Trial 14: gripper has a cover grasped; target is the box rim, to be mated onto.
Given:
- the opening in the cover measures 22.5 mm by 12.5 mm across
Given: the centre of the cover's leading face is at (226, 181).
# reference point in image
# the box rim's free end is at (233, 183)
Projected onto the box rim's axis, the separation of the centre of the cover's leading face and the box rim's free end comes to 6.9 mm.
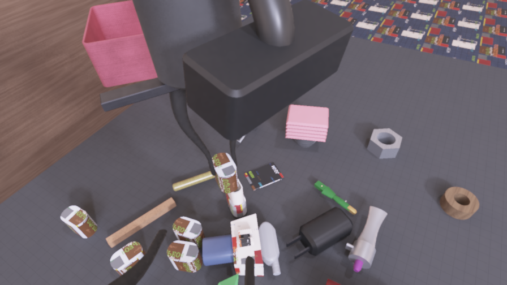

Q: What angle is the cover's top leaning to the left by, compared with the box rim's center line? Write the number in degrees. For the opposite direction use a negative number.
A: 0
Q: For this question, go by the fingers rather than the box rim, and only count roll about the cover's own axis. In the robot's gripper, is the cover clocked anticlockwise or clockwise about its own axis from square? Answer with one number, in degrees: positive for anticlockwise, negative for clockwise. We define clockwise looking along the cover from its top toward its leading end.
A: 0
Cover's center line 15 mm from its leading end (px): (224, 171)
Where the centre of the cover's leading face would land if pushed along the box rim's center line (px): (227, 185)
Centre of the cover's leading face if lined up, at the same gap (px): (233, 179)
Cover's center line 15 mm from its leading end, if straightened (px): (224, 171)
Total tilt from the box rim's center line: 0°
